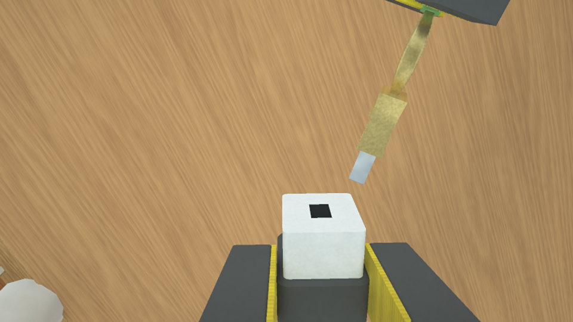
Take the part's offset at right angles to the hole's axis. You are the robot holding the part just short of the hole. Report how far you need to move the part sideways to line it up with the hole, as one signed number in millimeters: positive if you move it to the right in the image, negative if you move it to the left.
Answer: -9.0 mm
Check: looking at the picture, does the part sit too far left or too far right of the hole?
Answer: Too far right
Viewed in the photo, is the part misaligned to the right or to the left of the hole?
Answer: Right
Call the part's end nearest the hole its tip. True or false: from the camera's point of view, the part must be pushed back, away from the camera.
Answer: False
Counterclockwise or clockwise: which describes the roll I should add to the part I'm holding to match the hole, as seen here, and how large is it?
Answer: Counterclockwise, 18°.
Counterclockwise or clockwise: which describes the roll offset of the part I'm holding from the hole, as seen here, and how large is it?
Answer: Clockwise, 18°.
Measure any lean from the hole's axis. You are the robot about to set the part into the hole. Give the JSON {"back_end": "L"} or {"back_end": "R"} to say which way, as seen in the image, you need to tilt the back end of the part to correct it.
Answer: {"back_end": "L"}
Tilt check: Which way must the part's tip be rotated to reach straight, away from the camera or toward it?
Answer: The tip must be rotated 2° toward the camera.
